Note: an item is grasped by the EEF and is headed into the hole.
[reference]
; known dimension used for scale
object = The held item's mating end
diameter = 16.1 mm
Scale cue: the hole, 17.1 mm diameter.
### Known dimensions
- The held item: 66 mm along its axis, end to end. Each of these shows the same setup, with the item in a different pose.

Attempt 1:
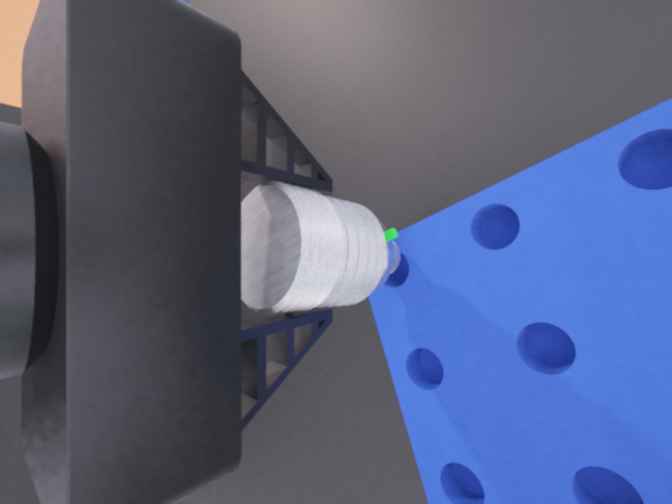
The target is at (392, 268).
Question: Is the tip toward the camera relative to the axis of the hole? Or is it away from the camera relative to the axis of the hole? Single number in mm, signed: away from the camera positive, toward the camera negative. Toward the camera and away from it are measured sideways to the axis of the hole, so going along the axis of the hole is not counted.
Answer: 0.4
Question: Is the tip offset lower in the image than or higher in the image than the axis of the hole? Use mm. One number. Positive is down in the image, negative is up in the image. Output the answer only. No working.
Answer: -5.3
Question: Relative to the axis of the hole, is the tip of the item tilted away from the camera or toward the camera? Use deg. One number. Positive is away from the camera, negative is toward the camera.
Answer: -1
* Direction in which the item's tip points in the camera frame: [0.68, 0.06, 0.73]
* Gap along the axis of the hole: 5.0 mm

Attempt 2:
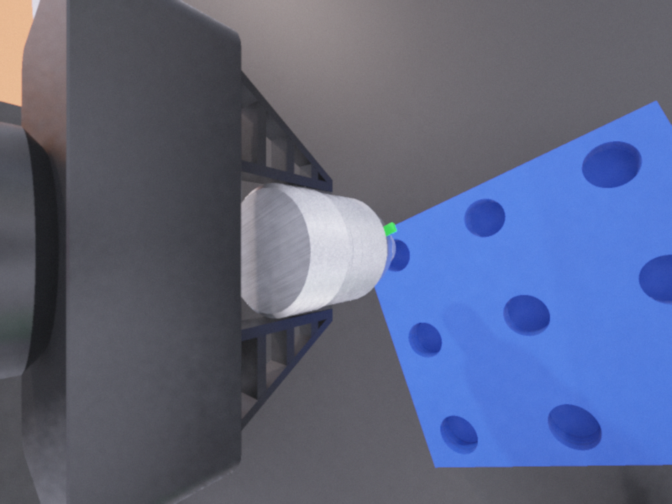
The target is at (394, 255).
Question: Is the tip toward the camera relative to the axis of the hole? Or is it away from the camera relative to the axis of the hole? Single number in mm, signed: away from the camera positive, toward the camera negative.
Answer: -5.3
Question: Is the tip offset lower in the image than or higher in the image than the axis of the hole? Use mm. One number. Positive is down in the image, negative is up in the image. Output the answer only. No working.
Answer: -3.5
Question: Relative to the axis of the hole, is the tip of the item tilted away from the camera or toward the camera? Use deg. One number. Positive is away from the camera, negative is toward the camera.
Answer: -2
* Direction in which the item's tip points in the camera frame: [0.62, -0.02, 0.78]
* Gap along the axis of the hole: 25.2 mm

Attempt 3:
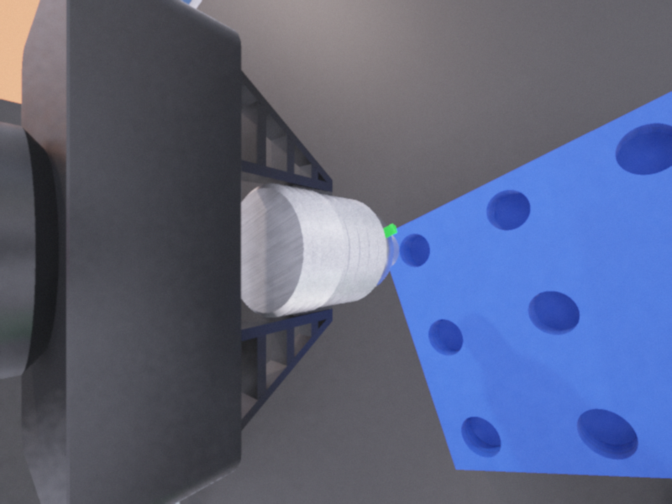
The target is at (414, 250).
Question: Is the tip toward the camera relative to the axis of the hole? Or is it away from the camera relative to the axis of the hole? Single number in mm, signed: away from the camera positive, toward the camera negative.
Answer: 0.0
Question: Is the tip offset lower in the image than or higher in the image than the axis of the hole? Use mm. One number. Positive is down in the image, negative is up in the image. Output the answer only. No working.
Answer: 0.0
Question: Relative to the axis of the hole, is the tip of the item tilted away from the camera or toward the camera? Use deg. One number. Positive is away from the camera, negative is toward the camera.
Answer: 0
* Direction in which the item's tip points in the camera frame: [0.66, 0.00, 0.75]
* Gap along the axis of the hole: 27.7 mm

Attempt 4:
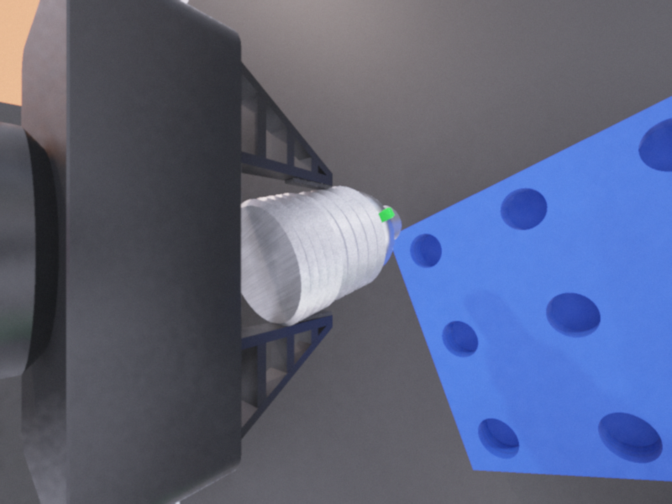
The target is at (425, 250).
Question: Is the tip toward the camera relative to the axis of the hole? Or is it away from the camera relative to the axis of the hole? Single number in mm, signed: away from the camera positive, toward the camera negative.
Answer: 3.6
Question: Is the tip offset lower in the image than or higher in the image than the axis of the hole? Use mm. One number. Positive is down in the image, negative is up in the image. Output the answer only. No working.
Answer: -13.5
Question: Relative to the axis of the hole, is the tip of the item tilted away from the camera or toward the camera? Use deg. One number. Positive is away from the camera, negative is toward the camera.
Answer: -3
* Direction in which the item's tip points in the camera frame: [0.68, -0.25, 0.69]
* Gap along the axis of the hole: 28.3 mm

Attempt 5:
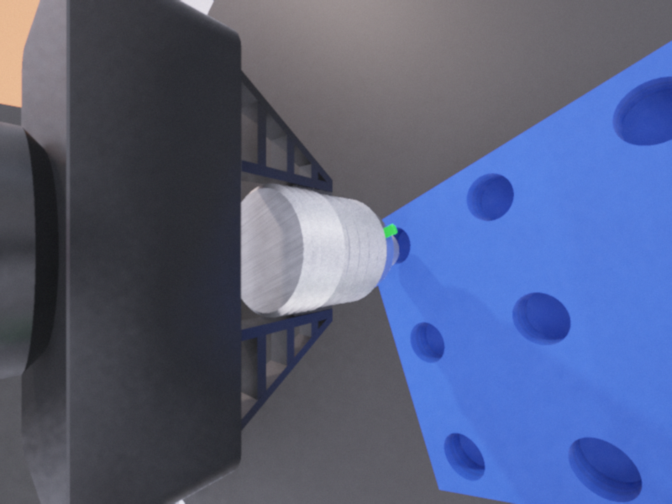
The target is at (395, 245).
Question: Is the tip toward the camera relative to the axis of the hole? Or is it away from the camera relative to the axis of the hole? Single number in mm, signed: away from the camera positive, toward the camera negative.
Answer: 0.2
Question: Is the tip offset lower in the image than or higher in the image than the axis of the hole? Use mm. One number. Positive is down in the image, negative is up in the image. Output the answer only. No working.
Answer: 2.0
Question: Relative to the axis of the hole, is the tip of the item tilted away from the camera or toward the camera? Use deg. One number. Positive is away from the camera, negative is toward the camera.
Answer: 8
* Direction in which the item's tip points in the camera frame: [0.66, 0.00, 0.75]
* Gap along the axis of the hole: 7.6 mm

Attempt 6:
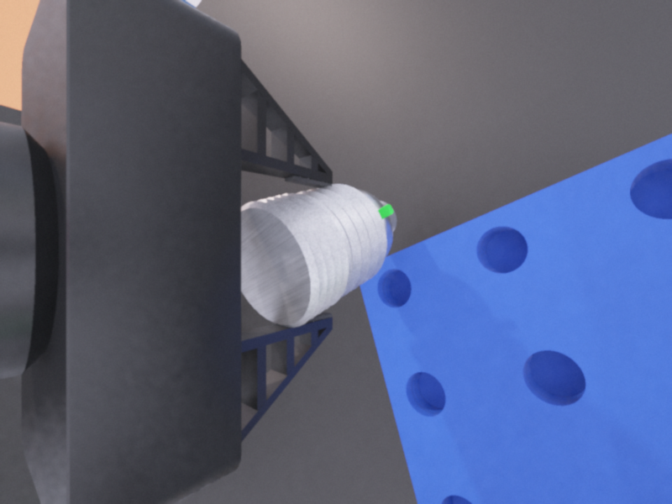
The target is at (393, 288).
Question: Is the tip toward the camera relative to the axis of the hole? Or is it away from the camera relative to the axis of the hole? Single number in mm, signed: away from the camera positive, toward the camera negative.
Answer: 7.5
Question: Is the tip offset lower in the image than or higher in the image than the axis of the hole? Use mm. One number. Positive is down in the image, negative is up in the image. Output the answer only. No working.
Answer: -29.8
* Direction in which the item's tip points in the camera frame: [0.63, -0.29, 0.72]
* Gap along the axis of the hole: 5.4 mm

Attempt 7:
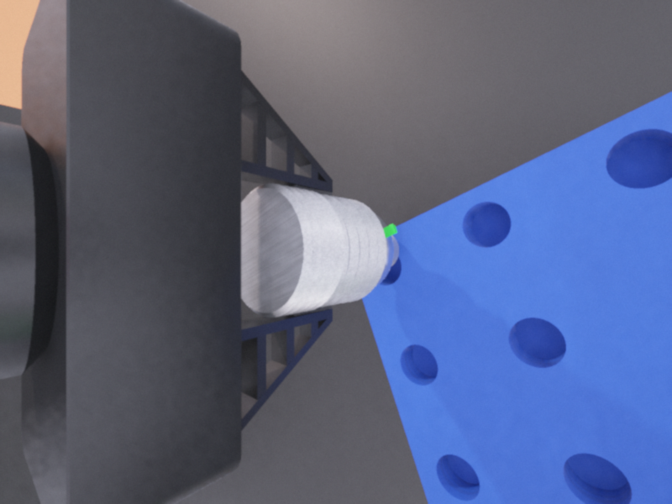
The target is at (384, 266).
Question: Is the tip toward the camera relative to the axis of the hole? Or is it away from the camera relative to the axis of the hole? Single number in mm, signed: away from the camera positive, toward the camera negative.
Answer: -1.9
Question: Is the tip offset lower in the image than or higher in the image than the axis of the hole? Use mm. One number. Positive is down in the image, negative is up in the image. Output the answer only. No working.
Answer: -7.3
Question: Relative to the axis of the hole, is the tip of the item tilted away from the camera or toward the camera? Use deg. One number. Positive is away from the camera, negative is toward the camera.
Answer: -3
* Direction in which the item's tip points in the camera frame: [0.66, 0.00, 0.75]
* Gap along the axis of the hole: 2.6 mm

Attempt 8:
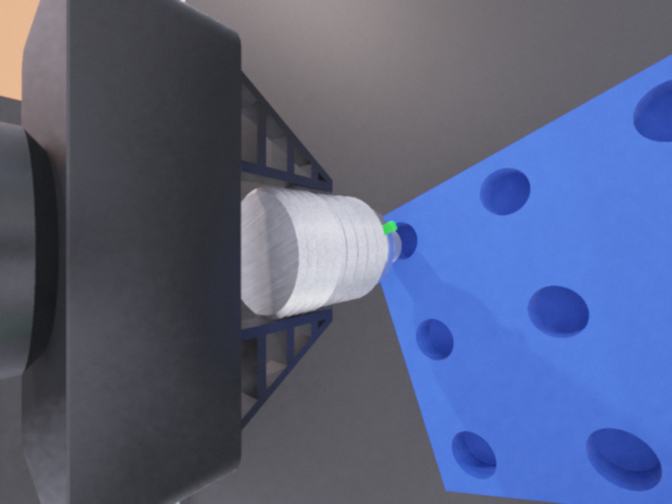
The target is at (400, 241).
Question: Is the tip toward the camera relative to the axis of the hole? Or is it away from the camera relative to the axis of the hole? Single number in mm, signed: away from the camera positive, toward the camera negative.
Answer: 2.9
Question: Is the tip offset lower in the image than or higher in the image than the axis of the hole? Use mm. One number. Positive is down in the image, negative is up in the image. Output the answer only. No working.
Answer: 2.1
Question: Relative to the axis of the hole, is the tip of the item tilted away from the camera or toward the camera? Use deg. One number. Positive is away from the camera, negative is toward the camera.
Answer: 0
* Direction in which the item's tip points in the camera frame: [0.69, -0.05, 0.72]
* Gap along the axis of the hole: 6.4 mm
